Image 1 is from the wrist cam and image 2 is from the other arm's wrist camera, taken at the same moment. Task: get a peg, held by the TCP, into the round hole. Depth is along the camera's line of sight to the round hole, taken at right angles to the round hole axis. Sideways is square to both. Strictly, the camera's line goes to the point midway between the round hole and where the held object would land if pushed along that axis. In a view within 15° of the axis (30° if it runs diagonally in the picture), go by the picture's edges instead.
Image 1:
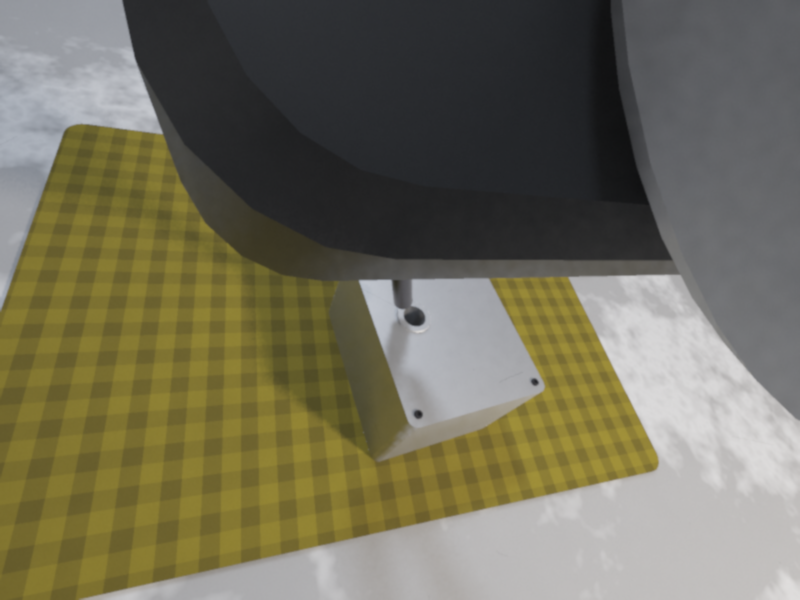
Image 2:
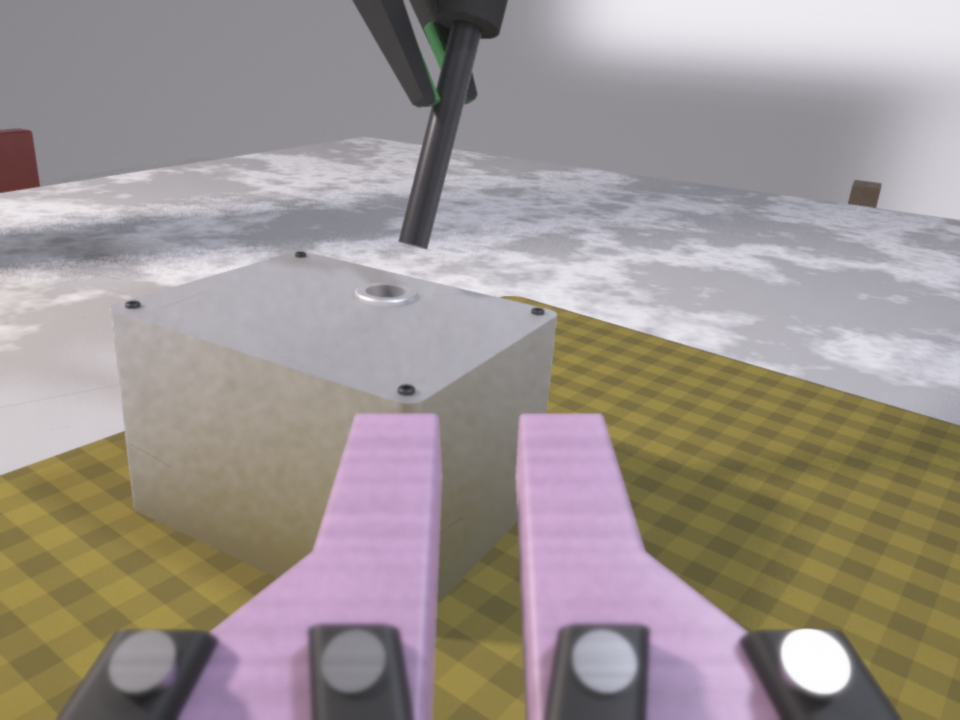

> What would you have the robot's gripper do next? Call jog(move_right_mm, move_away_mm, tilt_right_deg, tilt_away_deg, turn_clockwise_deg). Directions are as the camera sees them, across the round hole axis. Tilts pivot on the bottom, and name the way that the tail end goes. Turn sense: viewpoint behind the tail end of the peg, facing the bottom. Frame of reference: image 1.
jog(8.9, 5.6, 15, 15, 0)
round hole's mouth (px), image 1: (414, 316)
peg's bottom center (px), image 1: (403, 300)
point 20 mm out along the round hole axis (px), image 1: (428, 294)
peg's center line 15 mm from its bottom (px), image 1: (402, 284)
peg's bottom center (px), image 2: (412, 245)
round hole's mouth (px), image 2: (385, 291)
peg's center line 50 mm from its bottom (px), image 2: (453, 84)
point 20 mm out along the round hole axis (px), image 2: (386, 226)
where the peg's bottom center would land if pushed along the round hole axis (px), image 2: (411, 285)
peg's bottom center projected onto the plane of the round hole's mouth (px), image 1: (395, 314)
